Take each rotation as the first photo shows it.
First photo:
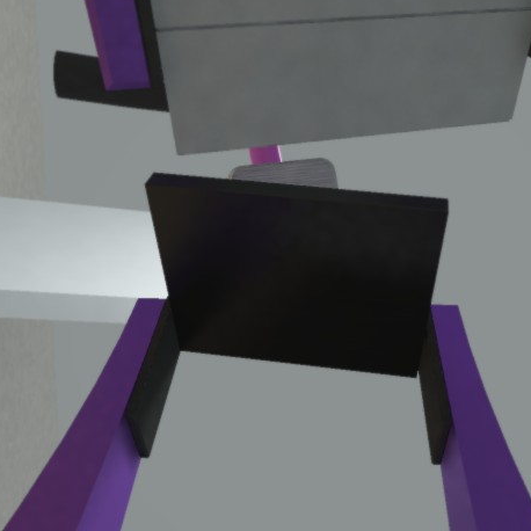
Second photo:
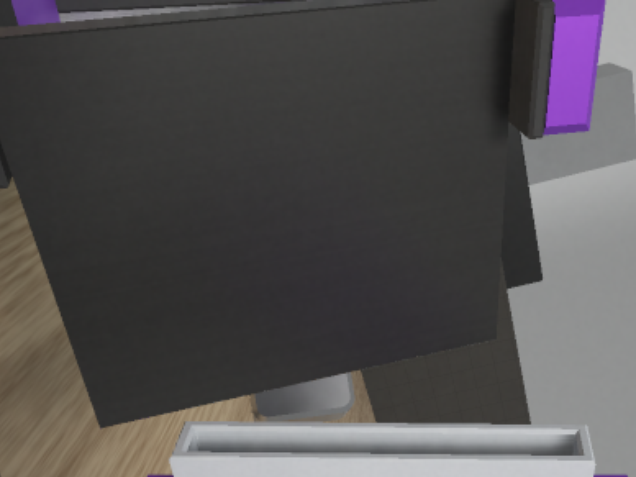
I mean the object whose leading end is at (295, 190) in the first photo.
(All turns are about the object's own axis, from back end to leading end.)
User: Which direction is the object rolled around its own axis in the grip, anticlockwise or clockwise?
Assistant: clockwise
